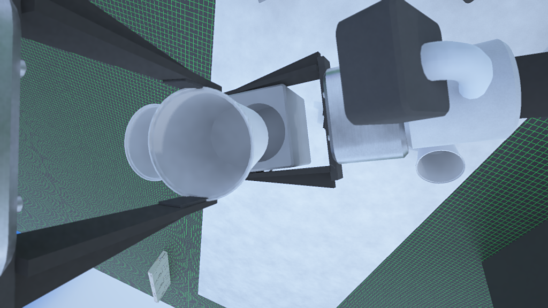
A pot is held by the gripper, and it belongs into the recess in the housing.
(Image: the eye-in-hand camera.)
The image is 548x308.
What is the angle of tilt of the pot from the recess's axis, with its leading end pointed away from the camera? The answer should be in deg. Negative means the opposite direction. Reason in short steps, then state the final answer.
If it were straight, the pot would be seen about 28° from end-on
It's seen about 20° from end-on
Its rear end leans 28 - 20 = 8° closer to the camera, so its leading end points farther from the camera
Answer: 8

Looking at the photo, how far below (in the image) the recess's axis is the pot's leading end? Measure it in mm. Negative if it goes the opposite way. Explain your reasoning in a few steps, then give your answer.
Leading end at [238, 137], recess at [257, 132]
Gap along the axis ≈ 26.4 mm
Pushed straight in, it lands at [252, 138]
Its miss has a component of 6.4 px down in the image
Scale that way ≈ 1.08 px/mm
Offset = 6.4 / 1.08 = 5.9 mm
Answer: 5.9

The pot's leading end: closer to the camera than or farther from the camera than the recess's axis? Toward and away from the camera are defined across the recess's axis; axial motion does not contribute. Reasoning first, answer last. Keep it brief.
Leading end at [238, 137], recess at [257, 132]
Gap along the axis ≈ 26.4 mm
Pushed straight in, it lands at [252, 138]
Its miss has a component of 4.4 px farther from the camera
Scale that way ≈ 0.99 px/mm
Offset = 4.4 / 0.99 = 4.4 mm
Answer: Farther

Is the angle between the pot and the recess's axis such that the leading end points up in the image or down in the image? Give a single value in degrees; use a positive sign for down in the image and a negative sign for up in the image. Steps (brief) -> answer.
Leading end at [238, 137]
50 mm back along its center line: [213, 142]
If it were straight, that would be at [203, 133]
The difference has a component of 7.7 px down in the image
At about 1.5 px/mm, that's 7.7 / 1.5 = 5.1 mm
Its rear end leans asin(5.1 / 50) = 6° that way, so its leading end points up in the image
Answer: -6

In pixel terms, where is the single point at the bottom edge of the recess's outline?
[253, 161]

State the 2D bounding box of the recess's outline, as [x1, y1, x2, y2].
[231, 103, 285, 162]

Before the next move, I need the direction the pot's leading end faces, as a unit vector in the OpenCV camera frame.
[0.21, -0.13, 0.97]

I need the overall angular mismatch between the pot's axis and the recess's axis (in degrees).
11 degrees
